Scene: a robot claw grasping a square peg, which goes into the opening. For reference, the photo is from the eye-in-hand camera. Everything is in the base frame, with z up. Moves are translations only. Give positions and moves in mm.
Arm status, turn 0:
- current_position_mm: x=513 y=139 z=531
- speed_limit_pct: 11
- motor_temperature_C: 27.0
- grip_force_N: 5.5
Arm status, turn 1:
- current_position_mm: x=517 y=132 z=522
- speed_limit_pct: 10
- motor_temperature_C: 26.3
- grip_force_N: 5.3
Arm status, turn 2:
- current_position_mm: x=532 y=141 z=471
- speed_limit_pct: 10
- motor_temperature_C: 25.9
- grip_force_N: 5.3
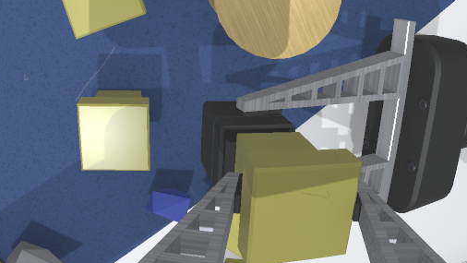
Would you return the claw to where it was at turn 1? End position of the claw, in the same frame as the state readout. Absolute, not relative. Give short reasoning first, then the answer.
Now at x=532 y=141 z=471
Move by x=-15 y=-9 z=51
x: 532 - 15 = 517
y: 141 - 9 = 132
z: 471 + 51 = 522
Final answer: x=517 y=132 z=522
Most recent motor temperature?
25.9 C
